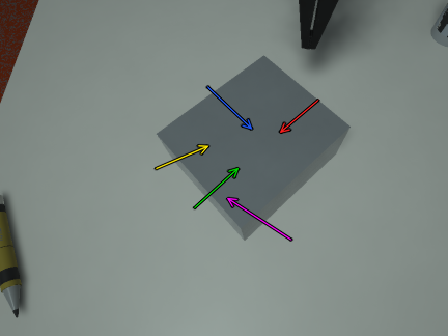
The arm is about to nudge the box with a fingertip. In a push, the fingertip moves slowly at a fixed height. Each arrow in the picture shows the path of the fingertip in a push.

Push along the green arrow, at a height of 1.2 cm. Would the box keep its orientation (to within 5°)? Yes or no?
Yes
